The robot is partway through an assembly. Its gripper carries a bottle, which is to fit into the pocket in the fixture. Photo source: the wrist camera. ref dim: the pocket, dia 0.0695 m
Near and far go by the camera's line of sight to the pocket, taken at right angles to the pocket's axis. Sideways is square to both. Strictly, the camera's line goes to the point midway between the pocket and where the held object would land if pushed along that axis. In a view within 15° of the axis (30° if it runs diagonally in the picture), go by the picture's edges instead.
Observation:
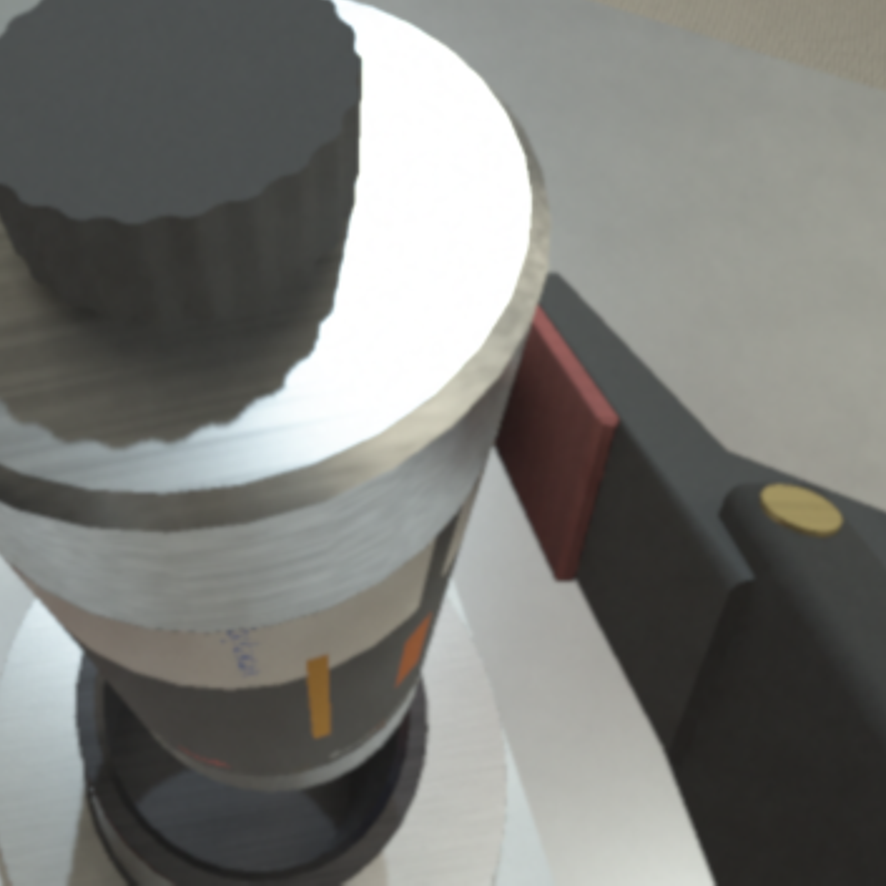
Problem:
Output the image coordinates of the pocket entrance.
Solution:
(252, 689)
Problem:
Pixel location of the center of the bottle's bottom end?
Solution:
(268, 615)
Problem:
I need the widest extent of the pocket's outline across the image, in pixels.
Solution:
326 px
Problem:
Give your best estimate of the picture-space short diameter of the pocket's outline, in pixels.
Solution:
295 px
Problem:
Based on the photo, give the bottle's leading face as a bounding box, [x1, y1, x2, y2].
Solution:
[127, 482, 414, 779]
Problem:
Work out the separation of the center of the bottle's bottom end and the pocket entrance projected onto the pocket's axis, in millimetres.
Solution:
34.5 mm
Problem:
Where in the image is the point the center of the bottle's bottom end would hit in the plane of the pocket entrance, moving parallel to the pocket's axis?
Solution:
(252, 664)
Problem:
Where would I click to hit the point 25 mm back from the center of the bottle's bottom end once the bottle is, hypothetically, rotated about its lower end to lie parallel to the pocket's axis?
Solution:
(282, 569)
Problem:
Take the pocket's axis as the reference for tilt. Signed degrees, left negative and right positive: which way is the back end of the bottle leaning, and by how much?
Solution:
-8°
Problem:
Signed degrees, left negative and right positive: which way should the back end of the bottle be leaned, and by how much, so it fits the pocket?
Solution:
+8°
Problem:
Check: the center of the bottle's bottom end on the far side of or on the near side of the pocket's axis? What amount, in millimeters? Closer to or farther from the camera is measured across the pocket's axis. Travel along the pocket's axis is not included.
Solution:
far side, 5.2 mm
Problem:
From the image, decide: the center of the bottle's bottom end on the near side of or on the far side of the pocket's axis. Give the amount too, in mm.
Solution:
far side, 5.2 mm
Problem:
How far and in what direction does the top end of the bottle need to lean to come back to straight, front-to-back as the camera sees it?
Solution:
5° away from the camera
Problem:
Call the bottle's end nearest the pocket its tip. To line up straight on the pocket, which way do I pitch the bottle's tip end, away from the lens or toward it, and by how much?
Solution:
Toward the lens, 5°
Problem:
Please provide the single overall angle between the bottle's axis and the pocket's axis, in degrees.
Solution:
10°
